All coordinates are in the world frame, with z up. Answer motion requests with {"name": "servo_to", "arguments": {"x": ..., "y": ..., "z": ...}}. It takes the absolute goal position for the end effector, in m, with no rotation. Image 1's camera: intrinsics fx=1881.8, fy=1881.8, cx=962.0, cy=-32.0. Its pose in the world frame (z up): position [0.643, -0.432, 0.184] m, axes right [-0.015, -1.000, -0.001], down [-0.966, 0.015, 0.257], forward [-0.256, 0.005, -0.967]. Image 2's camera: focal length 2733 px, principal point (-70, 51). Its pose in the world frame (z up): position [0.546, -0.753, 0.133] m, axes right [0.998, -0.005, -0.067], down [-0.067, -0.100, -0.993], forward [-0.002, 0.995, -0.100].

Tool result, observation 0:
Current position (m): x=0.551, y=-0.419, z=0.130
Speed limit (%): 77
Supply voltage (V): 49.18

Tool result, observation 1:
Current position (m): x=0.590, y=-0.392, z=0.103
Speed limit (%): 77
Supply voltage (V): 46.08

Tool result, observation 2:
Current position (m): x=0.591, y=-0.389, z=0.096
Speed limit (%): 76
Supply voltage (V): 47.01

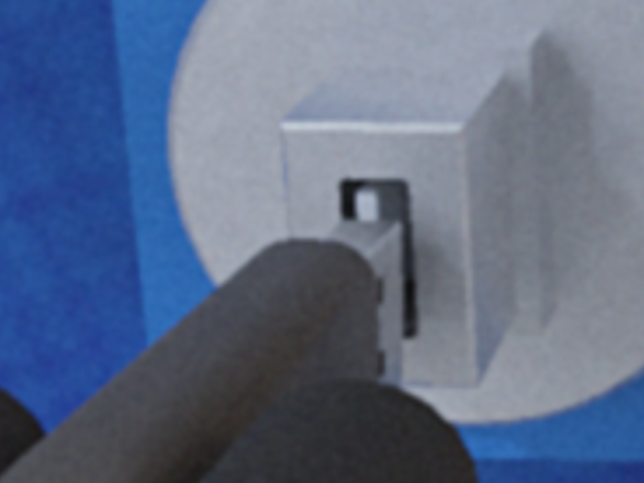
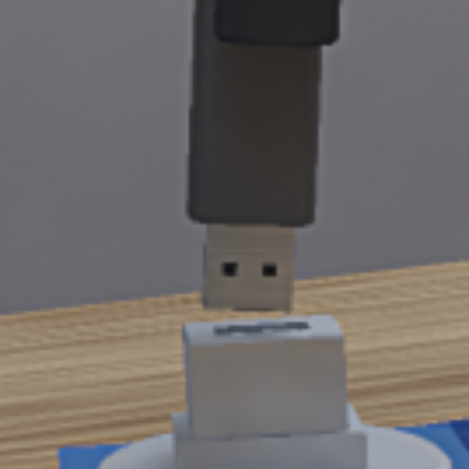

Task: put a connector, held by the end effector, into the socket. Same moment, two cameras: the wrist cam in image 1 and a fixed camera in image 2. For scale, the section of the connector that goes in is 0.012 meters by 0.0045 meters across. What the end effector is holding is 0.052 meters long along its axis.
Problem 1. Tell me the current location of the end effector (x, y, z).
x=0.591, y=-0.389, z=0.096
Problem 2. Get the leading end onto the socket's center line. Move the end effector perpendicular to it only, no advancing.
{"name": "servo_to", "arguments": {"x": 0.593, "y": -0.389, "z": 0.096}}
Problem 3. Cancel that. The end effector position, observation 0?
x=0.551, y=-0.419, z=0.130
